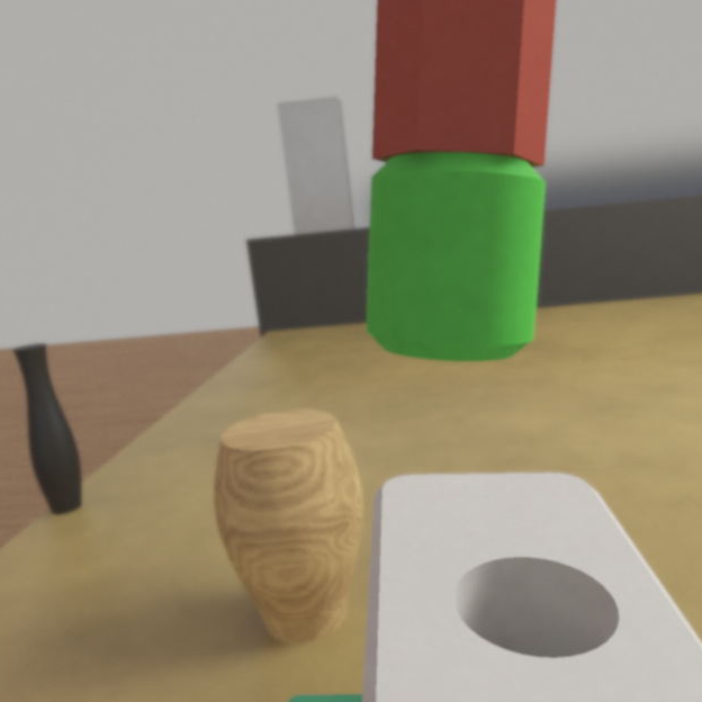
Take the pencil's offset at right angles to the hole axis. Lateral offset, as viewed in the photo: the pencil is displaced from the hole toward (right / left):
Left
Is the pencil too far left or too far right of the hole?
left
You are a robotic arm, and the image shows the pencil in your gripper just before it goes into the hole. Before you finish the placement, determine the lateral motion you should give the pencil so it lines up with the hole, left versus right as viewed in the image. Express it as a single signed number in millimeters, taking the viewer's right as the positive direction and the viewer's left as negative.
+5.7 mm
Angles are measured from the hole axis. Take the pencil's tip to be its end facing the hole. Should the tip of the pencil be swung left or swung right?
It should be swung right.
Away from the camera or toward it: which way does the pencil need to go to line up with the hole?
away
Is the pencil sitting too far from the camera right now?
No
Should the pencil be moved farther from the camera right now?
Yes
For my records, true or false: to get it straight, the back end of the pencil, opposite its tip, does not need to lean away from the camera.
True
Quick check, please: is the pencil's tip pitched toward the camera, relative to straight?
Yes
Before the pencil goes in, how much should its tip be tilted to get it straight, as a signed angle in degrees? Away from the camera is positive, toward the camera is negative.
+5°
